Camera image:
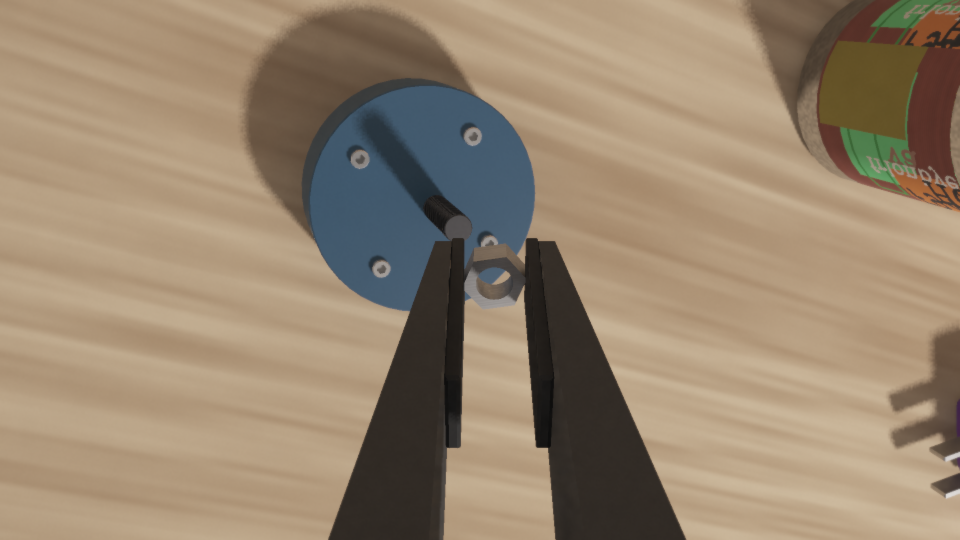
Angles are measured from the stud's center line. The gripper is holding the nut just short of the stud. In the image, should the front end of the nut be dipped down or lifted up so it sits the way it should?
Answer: down

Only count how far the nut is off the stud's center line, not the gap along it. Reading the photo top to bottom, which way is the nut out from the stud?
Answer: Toward the bottom

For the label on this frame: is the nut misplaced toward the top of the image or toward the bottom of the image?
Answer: Bottom

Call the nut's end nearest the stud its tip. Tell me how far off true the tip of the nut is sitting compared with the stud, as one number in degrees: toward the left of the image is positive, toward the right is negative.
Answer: -15.4°
